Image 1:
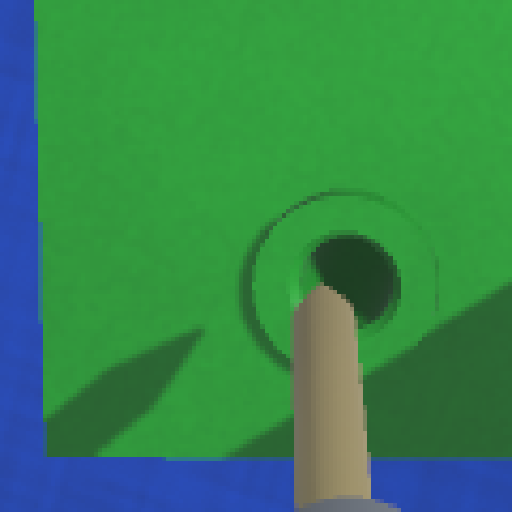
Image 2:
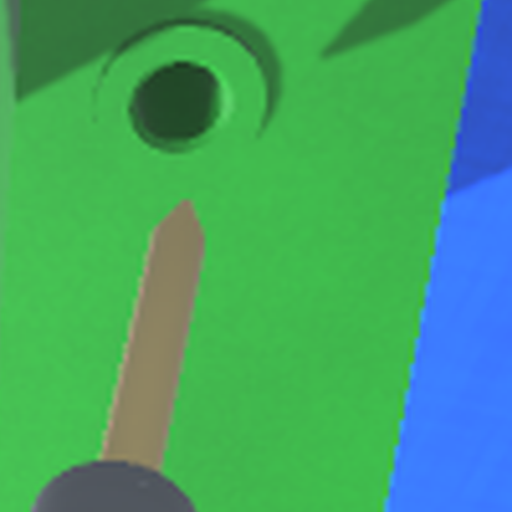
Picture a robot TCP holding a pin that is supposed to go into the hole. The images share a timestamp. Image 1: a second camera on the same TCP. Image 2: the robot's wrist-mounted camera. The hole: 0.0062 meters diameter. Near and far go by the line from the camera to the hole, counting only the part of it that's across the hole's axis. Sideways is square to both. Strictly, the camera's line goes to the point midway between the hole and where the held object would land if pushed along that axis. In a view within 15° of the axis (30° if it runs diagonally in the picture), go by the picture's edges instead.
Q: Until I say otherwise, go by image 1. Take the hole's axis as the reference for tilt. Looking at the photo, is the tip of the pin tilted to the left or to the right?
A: To the left.

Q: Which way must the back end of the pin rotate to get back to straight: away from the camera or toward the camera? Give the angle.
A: Away from the camera, 6°

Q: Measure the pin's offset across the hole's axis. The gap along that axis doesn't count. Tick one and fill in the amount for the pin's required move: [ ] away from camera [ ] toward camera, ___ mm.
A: Away from camera, 3 mm
